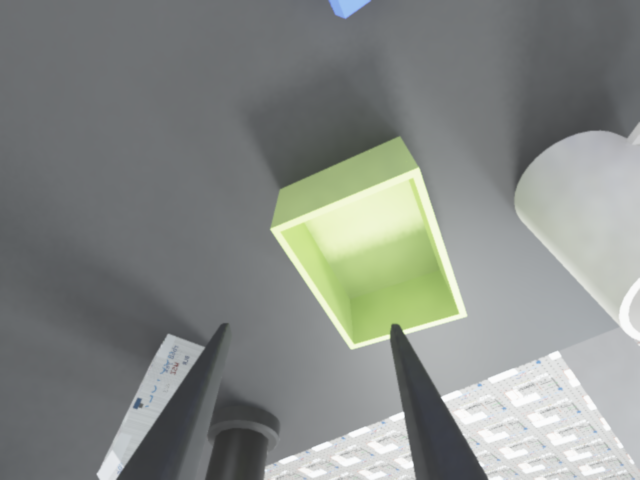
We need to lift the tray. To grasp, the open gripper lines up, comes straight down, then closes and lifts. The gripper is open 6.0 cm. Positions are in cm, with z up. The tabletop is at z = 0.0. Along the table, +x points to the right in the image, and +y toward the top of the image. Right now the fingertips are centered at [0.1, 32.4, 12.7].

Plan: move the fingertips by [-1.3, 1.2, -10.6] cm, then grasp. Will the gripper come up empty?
Yes.
